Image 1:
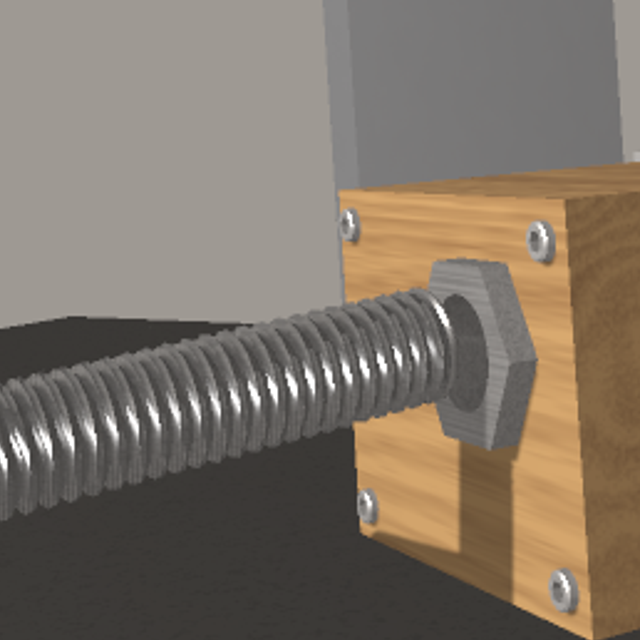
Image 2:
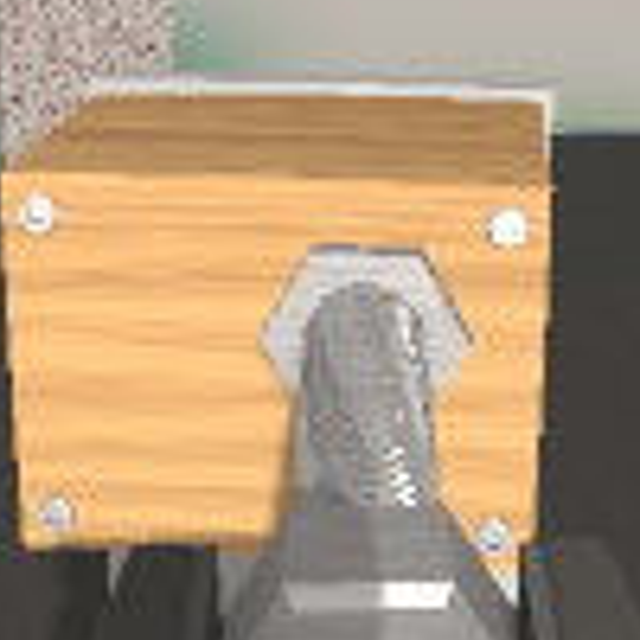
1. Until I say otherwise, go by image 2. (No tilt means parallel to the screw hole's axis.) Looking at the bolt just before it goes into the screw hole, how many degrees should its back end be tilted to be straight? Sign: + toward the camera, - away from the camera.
+2.8°
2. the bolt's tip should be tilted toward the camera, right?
no
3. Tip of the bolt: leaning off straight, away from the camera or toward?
Toward
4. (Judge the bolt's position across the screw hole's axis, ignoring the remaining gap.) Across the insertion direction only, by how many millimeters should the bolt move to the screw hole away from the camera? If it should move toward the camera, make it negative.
+2 mm
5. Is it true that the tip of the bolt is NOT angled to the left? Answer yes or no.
no
